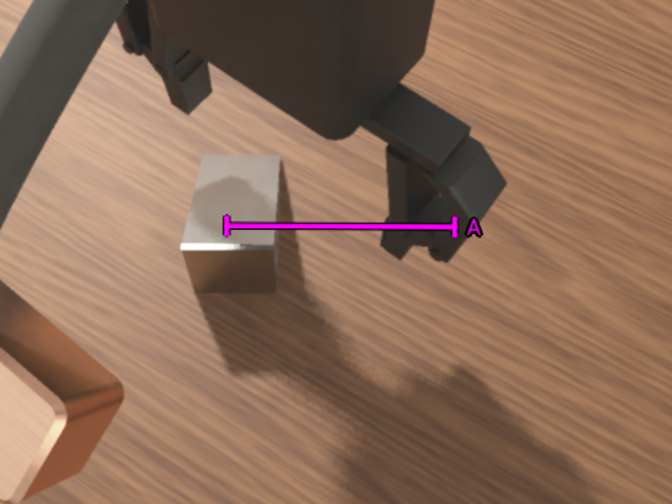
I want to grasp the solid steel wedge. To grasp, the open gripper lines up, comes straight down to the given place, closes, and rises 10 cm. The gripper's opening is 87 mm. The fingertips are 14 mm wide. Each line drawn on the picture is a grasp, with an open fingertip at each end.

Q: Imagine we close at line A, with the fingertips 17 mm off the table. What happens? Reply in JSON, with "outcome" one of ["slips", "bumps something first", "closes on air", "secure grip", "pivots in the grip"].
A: {"outcome": "bumps something first"}
